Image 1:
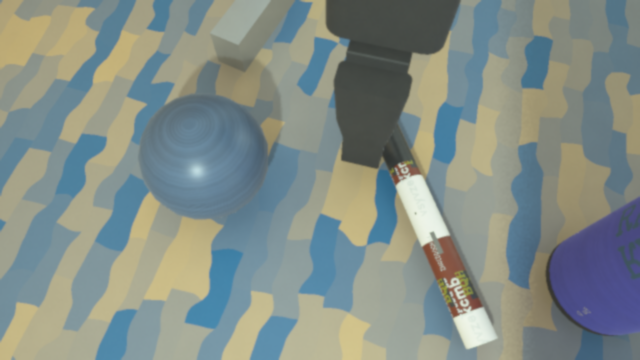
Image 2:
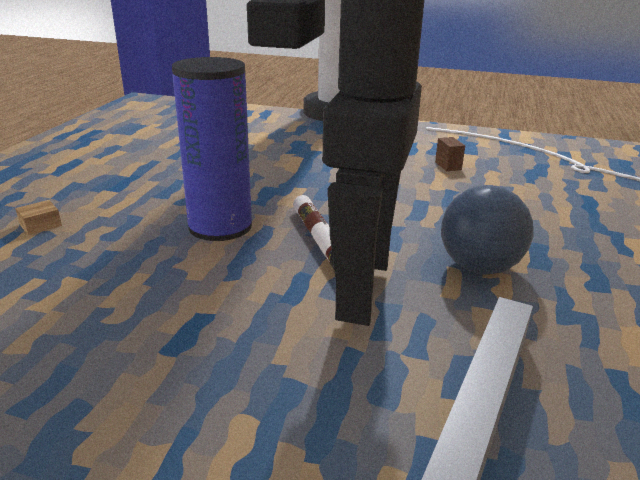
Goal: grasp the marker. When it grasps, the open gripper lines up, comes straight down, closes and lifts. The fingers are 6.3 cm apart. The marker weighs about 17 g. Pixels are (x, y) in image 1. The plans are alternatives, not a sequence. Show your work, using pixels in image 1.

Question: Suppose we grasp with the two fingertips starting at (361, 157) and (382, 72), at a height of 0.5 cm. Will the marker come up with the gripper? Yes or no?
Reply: Way in: clear.
The fingers overlap it by 1.1 cm from their tips.
They only catch its edge, so the first finger pushes it aside.
Answer: No

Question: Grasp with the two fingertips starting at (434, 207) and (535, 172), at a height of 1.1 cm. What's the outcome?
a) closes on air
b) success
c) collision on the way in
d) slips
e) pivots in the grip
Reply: Way in: a finger hits the marker at (419, 191).
Answer: c

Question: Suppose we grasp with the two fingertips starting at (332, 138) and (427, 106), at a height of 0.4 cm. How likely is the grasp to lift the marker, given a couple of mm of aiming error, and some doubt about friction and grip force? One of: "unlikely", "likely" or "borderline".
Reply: Way in: clear.
The fingers overlap it by 1.3 cm from their tips.
Width at the pads: 1.6 cm
Once gripped, the pads press on it head-on.
Weight: about 17 g
Center of mass: (423, 214), 6.3 cm horizontally from the middle of where it's gripped
The pads can hold that.
Answer: likely
